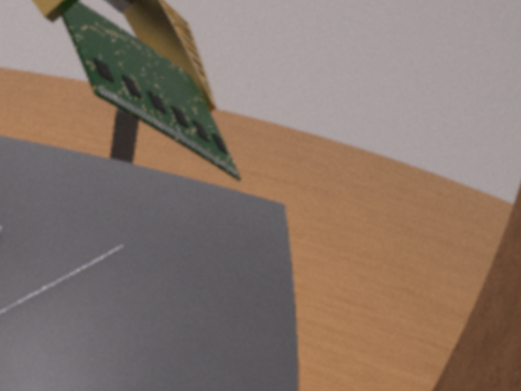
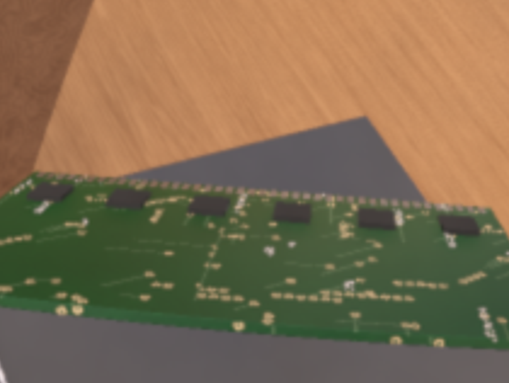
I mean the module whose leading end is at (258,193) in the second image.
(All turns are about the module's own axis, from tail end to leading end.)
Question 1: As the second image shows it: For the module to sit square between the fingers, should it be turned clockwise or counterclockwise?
counterclockwise
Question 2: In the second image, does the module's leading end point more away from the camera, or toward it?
away
